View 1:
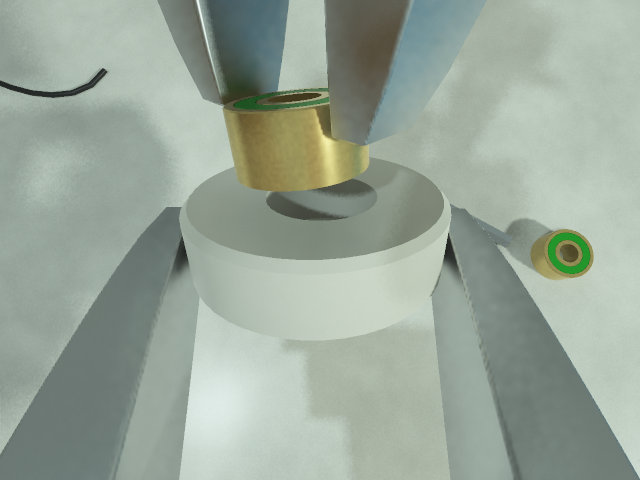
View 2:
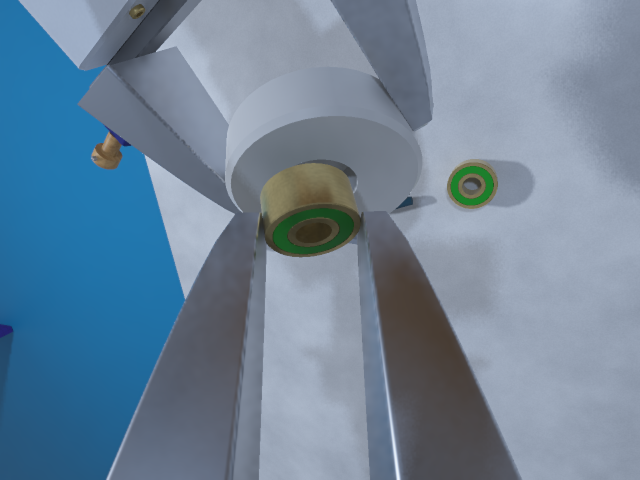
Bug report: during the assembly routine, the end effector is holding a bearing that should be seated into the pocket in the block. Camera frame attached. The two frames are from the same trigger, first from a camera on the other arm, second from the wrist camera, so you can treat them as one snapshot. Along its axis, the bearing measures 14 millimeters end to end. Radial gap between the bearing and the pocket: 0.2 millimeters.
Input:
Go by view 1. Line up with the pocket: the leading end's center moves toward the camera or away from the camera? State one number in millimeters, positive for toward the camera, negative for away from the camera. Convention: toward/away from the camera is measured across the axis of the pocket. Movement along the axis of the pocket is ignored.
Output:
-12
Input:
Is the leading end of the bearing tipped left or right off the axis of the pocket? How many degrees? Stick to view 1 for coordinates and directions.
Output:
Right, 4 degrees
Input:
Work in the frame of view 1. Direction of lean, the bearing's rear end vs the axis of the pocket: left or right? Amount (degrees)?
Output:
Left, 4 degrees
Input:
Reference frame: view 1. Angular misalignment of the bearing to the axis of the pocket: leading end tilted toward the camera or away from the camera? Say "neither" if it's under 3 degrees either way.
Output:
neither
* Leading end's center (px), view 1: (302,166)
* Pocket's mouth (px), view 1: (321,195)
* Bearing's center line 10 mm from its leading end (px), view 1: (297,118)
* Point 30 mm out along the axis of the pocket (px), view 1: (319,66)
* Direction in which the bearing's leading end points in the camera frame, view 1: [0.09, 0.87, 0.48]
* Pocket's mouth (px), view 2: (317,187)
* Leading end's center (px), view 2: (306,195)
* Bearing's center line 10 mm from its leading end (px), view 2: (311,222)
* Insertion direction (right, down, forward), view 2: [-0.09, -0.86, 0.50]
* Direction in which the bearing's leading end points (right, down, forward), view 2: [-0.18, -0.84, 0.51]
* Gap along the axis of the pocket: 12 mm
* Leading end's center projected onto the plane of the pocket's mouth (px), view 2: (303,165)
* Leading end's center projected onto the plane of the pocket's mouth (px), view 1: (304,216)
